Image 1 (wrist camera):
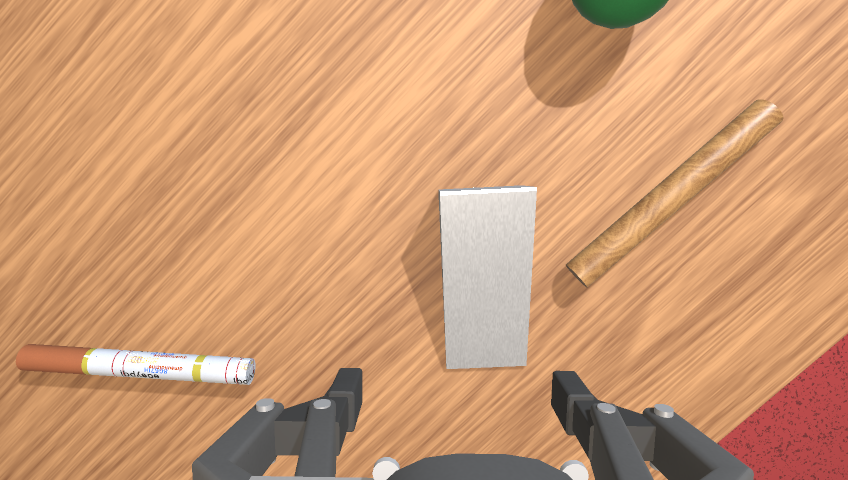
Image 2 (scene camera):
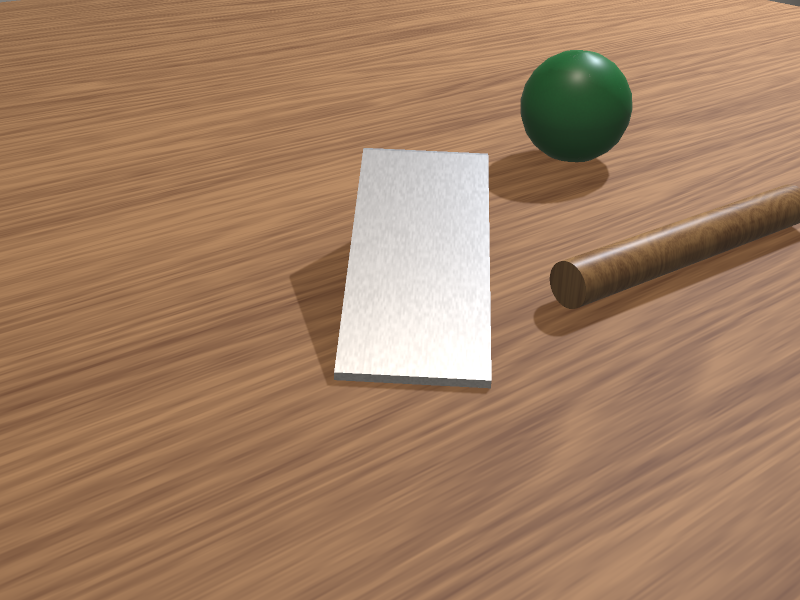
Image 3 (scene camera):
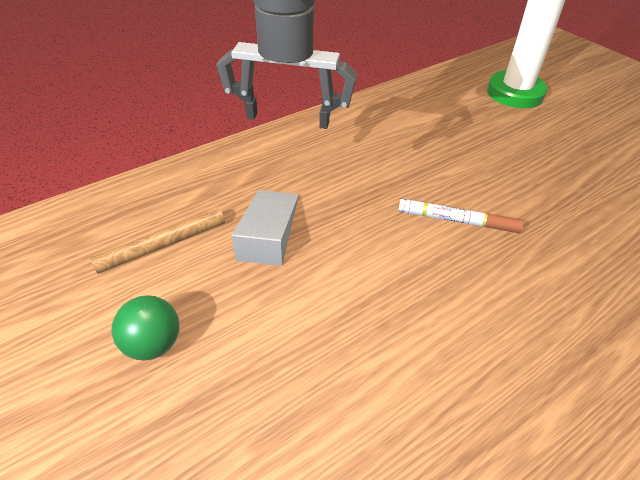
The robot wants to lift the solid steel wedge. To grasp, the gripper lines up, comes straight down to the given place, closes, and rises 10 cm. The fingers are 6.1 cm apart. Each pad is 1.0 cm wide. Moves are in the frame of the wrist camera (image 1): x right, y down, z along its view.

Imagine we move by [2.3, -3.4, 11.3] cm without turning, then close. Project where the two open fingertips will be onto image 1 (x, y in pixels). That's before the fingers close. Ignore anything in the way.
[429, 262] and [536, 264]

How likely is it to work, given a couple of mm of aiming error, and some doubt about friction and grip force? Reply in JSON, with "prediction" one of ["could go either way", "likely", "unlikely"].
{"prediction": "likely"}

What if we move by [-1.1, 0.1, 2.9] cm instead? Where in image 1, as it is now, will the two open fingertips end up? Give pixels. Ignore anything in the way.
[343, 363] and [500, 366]

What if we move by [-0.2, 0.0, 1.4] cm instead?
[360, 373] and [533, 375]

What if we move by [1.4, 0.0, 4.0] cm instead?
[410, 354] and [559, 356]

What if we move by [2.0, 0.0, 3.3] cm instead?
[423, 359] and [578, 361]

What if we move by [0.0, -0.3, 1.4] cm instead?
[368, 365] and [540, 368]

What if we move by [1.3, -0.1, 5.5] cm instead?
[408, 344] and [546, 346]
